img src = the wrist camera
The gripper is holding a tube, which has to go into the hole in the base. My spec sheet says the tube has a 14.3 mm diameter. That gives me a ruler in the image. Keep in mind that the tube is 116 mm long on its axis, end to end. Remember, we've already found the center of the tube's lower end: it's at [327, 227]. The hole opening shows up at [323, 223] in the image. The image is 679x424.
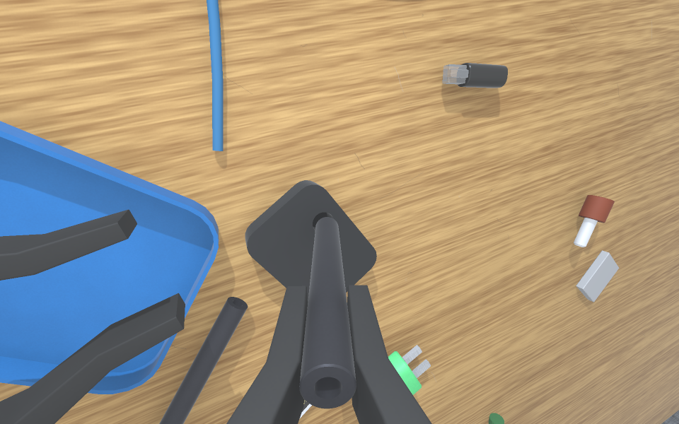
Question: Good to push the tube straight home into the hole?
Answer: No. Tilt the tube's back end 18° right, pivoting on its tip. Move the tube 0.9 mm up in the image. Then guide it straight in.
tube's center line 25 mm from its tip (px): [327, 243]
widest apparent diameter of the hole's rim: 22 px
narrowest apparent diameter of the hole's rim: 20 px
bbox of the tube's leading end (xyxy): [315, 216, 338, 238]
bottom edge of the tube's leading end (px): [327, 238]
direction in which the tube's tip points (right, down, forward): [-0.04, -0.29, 0.96]
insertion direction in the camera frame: [-0.35, -0.25, 0.90]
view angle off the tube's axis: 20°
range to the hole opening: 19.1 cm
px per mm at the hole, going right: 1.5
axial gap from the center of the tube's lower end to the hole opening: 7.3 mm
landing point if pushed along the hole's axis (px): [323, 224]
